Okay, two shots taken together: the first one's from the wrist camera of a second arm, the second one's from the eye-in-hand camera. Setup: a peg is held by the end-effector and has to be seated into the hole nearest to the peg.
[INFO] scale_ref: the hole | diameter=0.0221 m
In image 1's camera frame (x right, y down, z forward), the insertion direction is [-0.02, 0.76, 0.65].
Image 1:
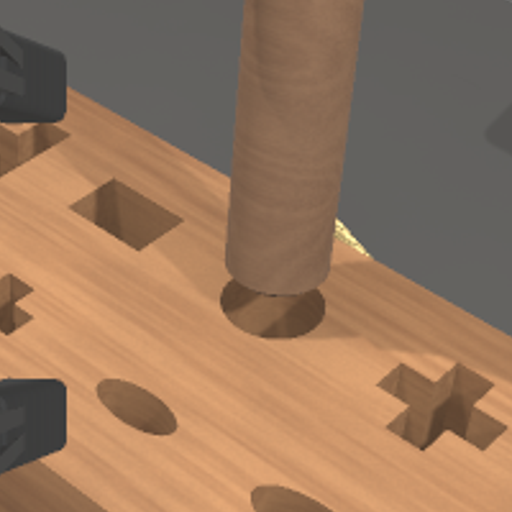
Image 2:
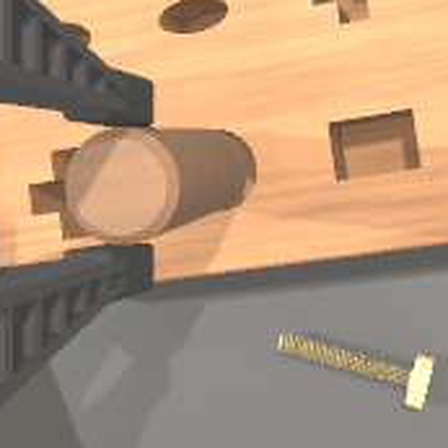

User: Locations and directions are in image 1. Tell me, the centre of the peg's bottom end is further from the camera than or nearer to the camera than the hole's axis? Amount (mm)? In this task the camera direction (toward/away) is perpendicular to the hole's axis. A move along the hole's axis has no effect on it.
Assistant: 0.0 mm
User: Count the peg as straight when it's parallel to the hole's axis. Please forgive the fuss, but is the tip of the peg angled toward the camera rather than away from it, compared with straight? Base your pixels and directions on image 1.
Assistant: Yes
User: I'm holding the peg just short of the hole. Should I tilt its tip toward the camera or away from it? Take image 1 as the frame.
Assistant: Away from the camera.
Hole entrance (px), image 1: [272, 303]
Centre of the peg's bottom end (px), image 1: [276, 270]
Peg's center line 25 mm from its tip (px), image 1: [286, 168]
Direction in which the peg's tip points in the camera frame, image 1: [-0.02, 0.80, 0.60]
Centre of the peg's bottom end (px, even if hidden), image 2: [208, 170]
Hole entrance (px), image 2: [216, 170]
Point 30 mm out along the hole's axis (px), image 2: [185, 170]
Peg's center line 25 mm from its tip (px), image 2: [187, 174]
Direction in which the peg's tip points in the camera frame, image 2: [0.22, -0.06, 0.97]
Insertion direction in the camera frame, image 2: [0.27, -0.02, 0.96]
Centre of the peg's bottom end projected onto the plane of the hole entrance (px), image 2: [216, 170]
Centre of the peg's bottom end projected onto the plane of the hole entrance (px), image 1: [272, 303]
